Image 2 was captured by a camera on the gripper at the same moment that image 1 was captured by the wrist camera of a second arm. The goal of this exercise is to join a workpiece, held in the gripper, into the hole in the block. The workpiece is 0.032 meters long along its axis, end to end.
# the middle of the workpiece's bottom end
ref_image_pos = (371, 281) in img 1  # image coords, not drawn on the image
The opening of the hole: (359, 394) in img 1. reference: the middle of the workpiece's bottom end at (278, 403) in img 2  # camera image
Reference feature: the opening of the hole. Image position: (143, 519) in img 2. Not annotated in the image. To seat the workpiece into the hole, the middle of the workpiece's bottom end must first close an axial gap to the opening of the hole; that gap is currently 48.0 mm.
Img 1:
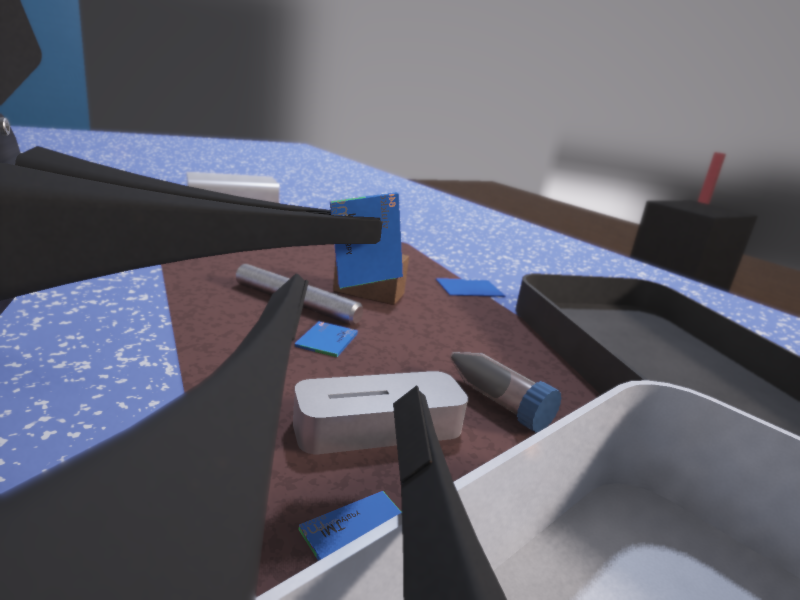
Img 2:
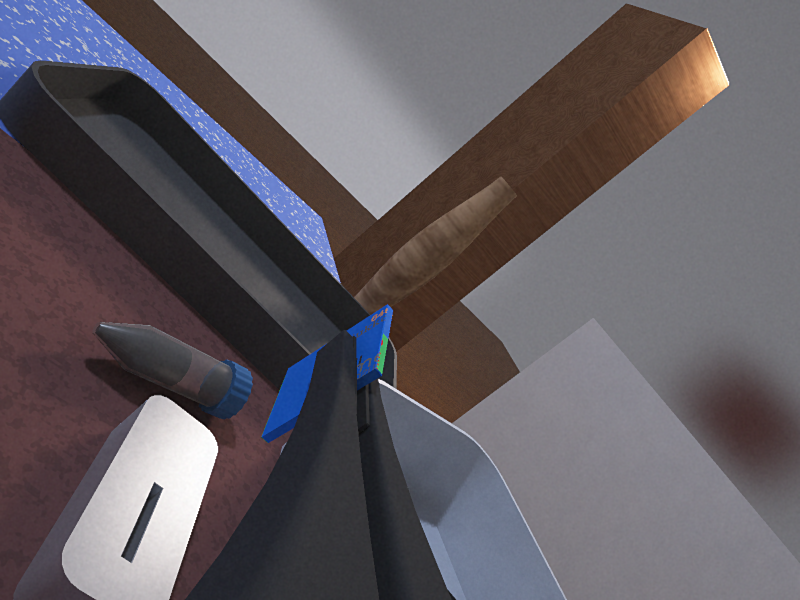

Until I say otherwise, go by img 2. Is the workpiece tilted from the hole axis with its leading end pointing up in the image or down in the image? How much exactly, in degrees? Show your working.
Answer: Leading end at (278, 403)
30 mm back along its center line: (378, 341)
If it were straight, that would be at (375, 323)
The difference has a component of 15.3 px down in the image
At about 4.64 px/mm, that's 15.3 / 4.64 = 3.3 mm
Its tail end leans asin(3.3 / 30) = 6° that way, so its leading end points up in the image
Final answer: Up, 6°
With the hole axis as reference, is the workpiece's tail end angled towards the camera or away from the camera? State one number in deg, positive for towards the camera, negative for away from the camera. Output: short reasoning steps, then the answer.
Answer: If it were straight, the workpiece would be seen about 63° from end-on
It's seen about 53° from end-on
Its tail end leans 63 - 53 = 10° towards the camera, so its leading end points away from the camera
Final answer: 10
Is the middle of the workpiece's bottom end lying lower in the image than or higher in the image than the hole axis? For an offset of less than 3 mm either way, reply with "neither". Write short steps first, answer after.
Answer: Leading end at (278, 403), hole at (143, 519)
Gap along the axis ≈ 48.0 mm
Pushed straight in, it lands at (140, 516)
Its miss has a component of 4.1 px up in the image
Scale that way ≈ 4.04 px/mm
Offset = 4.1 / 4.04 = 1.0 mm
Final answer: neither
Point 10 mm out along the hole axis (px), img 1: (361, 372)
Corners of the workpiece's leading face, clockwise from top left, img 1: (338, 286), (401, 275), (402, 277), (340, 288)
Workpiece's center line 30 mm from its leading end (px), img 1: (365, 202)
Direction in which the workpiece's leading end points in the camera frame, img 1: [0.05, 0.89, 0.46]
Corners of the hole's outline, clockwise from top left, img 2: (154, 482), (162, 488), (131, 562), (121, 556)
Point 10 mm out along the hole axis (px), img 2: (170, 497)
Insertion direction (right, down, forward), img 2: [-0.75, 0.62, 0.22]
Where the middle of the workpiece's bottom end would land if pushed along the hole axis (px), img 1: (359, 392)
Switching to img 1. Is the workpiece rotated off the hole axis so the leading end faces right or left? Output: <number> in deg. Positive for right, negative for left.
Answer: 10
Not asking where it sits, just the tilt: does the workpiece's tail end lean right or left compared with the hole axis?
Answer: Left
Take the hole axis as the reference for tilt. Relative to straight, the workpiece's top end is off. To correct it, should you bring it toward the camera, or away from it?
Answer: away
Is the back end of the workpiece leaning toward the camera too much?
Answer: Yes
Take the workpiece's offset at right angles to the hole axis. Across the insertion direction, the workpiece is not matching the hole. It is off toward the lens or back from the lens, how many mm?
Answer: Back from the lens, 1.0 mm.
